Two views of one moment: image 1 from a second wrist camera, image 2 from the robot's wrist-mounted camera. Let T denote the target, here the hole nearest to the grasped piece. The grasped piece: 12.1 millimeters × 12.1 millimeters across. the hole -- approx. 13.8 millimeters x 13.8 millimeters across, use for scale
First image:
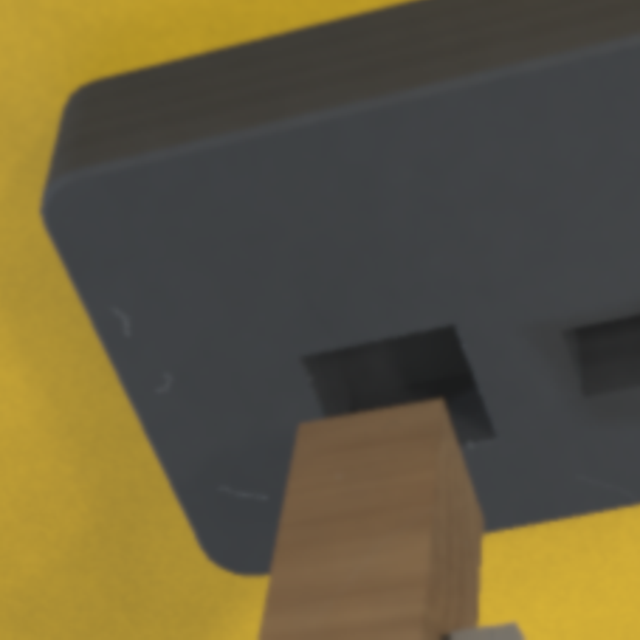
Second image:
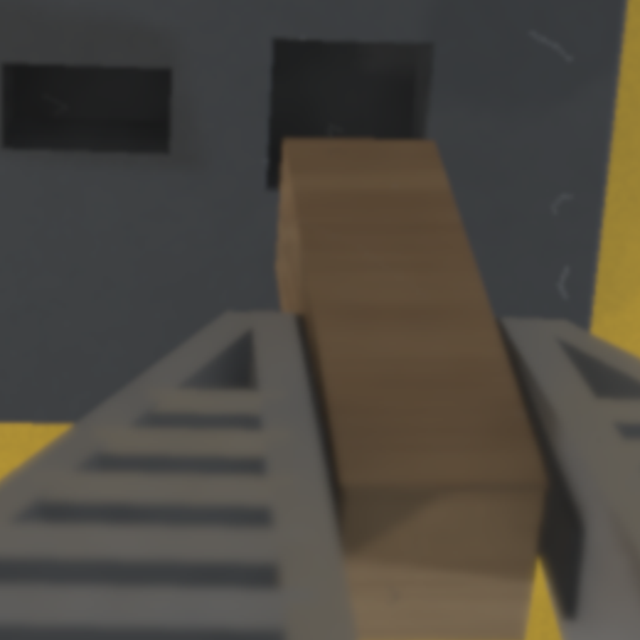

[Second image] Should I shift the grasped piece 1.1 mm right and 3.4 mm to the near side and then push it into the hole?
No. Swing the grasped piece's back end 9 degrees to the near side, pivoting on its tip. Then make that move, and slide it straight in.
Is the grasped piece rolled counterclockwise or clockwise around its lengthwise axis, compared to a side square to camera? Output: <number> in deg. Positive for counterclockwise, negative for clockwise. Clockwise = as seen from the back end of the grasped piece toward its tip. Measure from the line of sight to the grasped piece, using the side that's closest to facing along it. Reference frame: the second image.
-15
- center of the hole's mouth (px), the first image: (400, 399)
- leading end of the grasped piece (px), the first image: (392, 469)
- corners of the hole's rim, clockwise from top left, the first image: (301, 358), (454, 325), (497, 440), (349, 469)
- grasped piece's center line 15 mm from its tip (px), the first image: (376, 601)
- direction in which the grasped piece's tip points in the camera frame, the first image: [0.16, -0.35, 0.92]
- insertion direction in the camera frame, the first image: [0.07, -0.46, 0.88]
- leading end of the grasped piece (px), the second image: (353, 203)
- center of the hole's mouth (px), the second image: (347, 117)
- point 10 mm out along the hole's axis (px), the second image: (357, 156)
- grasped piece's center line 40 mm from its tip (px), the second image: (428, 536)
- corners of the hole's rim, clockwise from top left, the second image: (272, 39), (432, 44), (420, 193), (265, 188)
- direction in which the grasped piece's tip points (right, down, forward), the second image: [-0.06, -0.44, 0.89]
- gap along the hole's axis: 11.4 mm
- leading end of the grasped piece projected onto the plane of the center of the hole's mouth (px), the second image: (343, 155)
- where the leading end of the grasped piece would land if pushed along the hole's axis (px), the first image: (390, 370)
